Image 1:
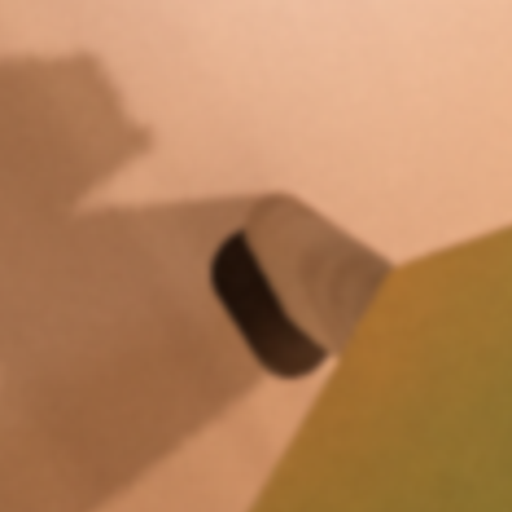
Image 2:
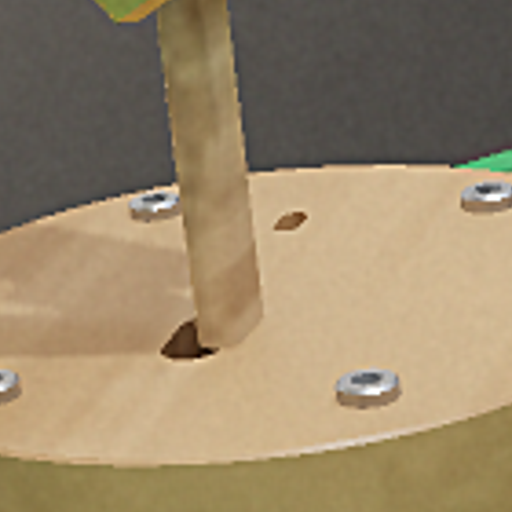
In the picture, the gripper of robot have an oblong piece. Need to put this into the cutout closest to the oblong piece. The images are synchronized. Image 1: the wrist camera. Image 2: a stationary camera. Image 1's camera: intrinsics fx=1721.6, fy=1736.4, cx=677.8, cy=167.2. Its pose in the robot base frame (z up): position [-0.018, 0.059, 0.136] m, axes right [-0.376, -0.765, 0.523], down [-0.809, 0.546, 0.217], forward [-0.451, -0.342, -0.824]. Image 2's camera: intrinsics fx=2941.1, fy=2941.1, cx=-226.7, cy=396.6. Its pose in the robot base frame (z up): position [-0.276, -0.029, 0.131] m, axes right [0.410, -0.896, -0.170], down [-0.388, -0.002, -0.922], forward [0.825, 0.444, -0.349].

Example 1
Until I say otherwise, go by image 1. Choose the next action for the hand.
Turn the oblong piece 3° counterclockwise, as seen from its rear end. Move the oblong piece 1.4 mm left and 2.3 mm toward the bottom of the picture. Then push it straight in.
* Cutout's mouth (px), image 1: (275, 303)
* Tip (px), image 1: (297, 261)
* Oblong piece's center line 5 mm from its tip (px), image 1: (328, 285)
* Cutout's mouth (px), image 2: (200, 337)
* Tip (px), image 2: (231, 328)
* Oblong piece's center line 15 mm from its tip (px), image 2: (209, 156)
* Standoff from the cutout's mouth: 0.2 mm
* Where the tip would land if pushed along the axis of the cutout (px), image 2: (231, 330)
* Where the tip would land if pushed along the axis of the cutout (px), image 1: (296, 260)
